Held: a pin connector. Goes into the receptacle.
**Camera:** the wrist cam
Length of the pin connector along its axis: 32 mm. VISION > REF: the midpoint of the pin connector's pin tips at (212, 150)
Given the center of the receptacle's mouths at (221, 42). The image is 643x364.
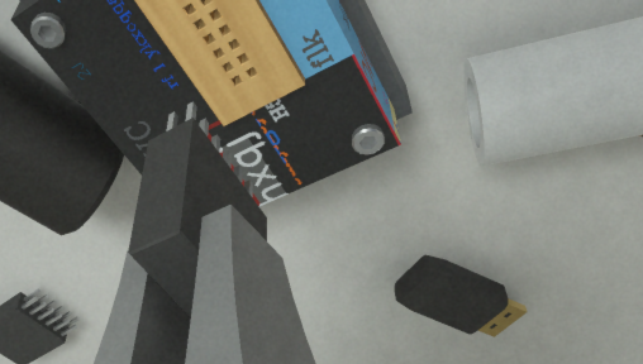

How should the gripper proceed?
It's lined up and straight, so guide it straight in.
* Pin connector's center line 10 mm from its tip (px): (209, 189)
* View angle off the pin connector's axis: 36°
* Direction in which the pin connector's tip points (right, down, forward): [0.08, -0.74, 0.66]
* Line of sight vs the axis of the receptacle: 28°
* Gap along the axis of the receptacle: 35 mm
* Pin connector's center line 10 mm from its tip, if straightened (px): (209, 189)
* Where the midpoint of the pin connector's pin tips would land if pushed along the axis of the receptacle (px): (221, 42)
